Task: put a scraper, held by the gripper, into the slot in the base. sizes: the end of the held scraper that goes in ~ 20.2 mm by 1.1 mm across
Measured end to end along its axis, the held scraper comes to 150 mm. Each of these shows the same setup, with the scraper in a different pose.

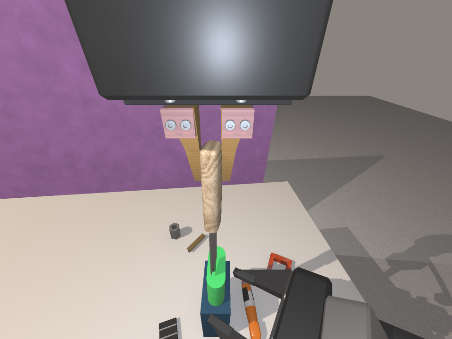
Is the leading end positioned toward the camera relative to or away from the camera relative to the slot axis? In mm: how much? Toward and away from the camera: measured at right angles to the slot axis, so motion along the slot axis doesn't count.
Toward, 8 mm
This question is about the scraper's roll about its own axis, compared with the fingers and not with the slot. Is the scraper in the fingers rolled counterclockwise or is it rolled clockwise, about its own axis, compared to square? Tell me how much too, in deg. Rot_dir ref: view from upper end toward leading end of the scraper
Clockwise, 14°
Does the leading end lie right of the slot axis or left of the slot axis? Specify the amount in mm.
Left, 1 mm
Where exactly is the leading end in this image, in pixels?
[213, 266]
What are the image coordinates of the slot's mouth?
[214, 261]

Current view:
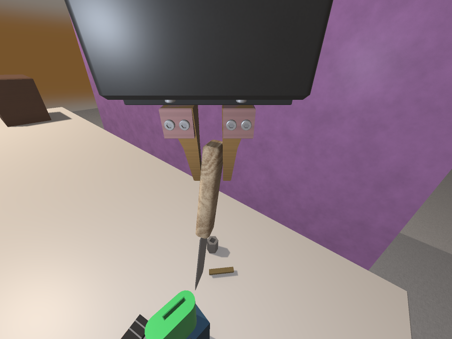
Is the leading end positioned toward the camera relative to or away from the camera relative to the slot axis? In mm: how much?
Away, 17 mm
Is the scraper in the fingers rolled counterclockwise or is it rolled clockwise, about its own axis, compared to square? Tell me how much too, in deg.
Clockwise, 15°
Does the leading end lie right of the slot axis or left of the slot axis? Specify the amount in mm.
Right, 25 mm
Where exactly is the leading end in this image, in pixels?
[199, 280]
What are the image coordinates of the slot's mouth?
[174, 307]
